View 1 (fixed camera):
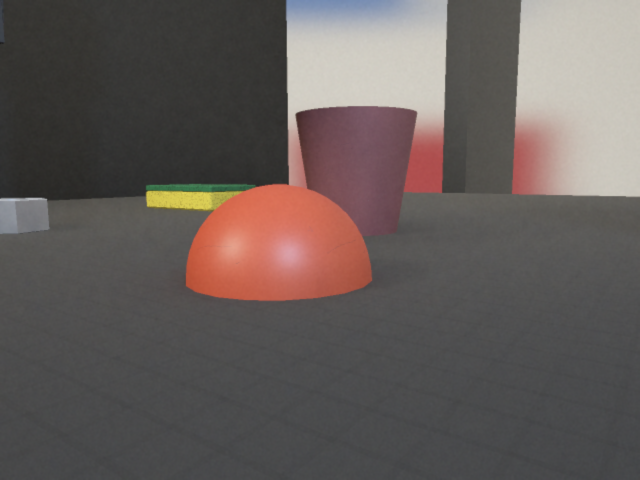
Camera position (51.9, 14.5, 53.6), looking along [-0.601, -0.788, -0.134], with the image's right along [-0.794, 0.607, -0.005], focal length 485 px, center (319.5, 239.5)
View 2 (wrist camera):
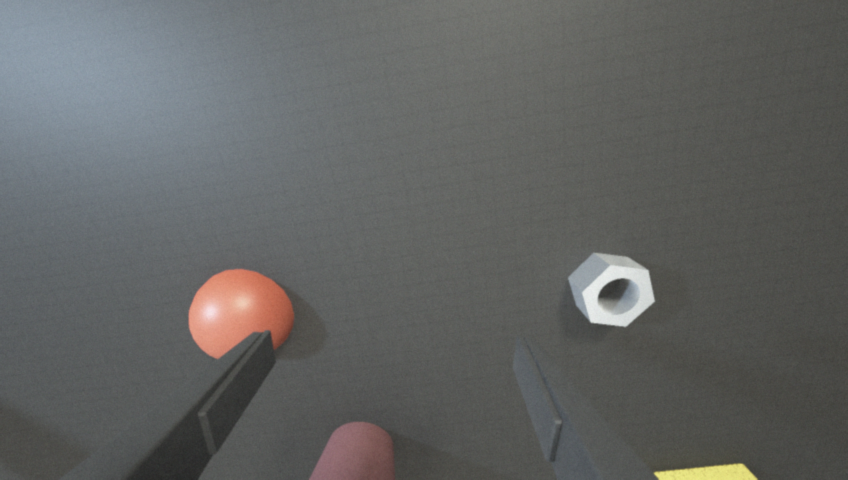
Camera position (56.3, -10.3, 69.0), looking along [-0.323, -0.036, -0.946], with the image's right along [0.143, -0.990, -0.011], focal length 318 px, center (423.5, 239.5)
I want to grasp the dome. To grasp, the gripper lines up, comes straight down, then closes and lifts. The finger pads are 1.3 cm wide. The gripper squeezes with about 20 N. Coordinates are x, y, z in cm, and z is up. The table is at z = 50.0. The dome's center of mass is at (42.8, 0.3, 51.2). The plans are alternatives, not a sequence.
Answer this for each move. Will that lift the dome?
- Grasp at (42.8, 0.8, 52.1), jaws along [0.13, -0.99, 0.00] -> No
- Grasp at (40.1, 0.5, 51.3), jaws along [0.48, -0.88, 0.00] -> No
